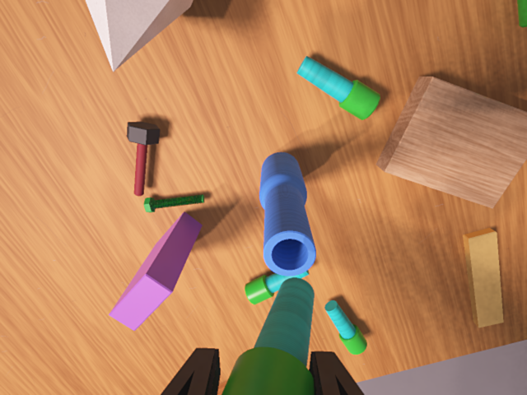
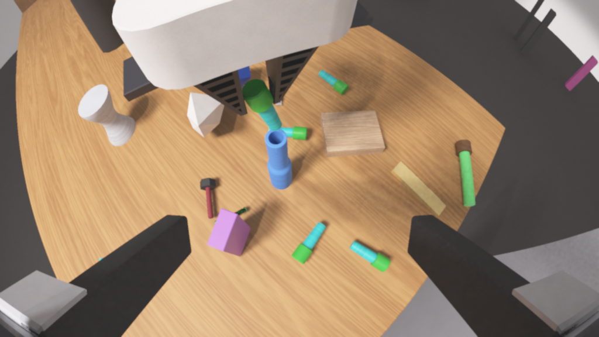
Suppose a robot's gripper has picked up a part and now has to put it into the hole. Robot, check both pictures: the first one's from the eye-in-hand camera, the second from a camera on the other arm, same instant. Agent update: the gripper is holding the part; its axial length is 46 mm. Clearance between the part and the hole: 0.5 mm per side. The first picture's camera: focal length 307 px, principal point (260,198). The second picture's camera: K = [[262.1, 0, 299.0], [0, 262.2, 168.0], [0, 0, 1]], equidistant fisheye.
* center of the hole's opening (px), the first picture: (289,254)
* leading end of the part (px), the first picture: (296,292)
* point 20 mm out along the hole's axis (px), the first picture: (294,293)
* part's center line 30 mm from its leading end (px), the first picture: (273,381)
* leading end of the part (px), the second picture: (275,125)
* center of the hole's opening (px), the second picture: (275,137)
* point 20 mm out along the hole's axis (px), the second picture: (274,124)
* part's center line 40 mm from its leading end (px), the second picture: (255,93)
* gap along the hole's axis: 19.1 mm
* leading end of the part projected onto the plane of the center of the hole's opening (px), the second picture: (277,137)
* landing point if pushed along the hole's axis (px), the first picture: (292,255)
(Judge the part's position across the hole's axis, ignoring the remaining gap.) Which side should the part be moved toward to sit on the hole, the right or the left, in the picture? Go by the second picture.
left
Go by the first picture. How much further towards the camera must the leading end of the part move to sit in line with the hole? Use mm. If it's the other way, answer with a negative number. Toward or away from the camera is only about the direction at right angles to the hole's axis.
+0.5
